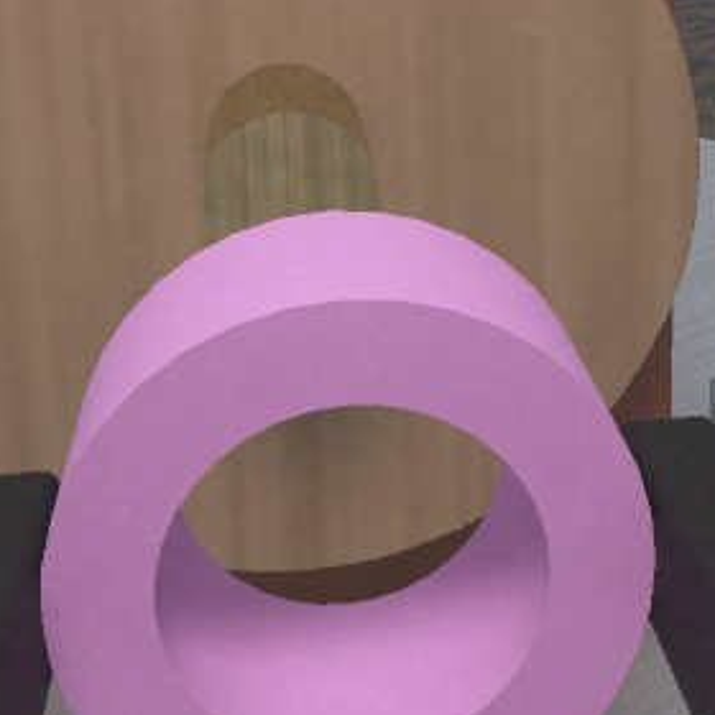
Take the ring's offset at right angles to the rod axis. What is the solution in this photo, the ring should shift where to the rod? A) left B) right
A
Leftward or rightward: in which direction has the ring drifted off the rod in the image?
Rightward
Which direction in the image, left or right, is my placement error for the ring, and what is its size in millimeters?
Right, 2.2 mm
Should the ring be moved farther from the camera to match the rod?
Yes
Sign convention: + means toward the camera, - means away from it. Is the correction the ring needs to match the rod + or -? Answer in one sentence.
The correction is -.
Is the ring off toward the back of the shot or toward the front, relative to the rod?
Toward the front
